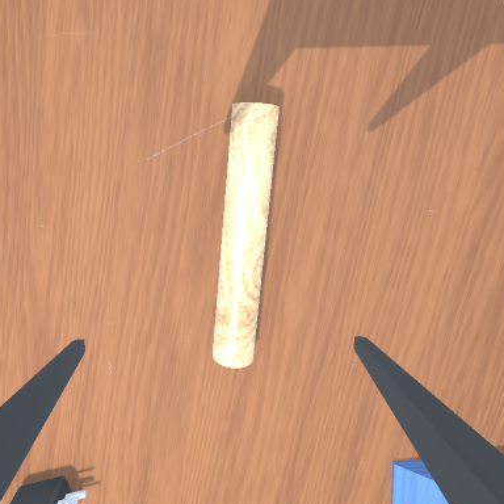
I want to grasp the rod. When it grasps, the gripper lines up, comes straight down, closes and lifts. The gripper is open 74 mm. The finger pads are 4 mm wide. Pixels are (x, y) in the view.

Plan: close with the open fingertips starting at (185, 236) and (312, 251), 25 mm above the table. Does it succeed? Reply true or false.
false
